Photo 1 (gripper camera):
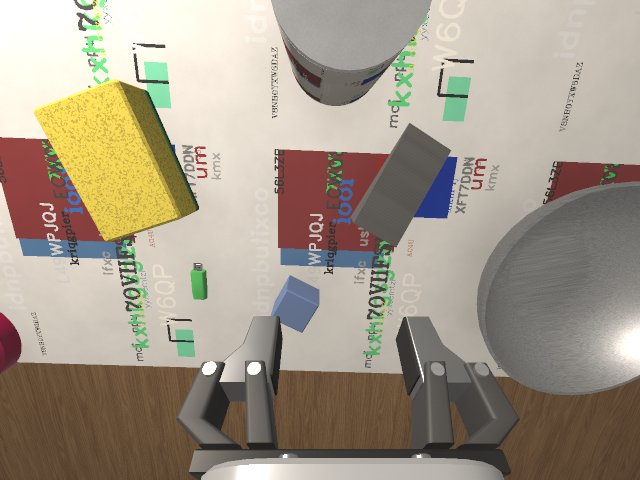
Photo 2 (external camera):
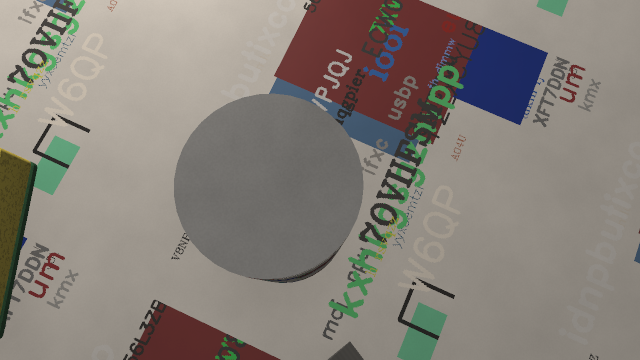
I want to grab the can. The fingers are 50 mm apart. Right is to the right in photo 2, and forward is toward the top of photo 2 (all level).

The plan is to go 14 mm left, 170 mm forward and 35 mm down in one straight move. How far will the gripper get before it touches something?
All the way
